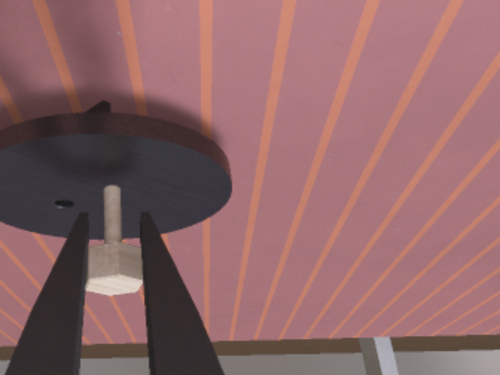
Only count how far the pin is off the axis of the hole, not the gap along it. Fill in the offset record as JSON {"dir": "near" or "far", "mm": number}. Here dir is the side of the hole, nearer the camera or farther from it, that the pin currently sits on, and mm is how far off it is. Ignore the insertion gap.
{"dir": "near", "mm": 24.4}
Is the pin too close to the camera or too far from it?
Too close
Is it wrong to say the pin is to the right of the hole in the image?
No
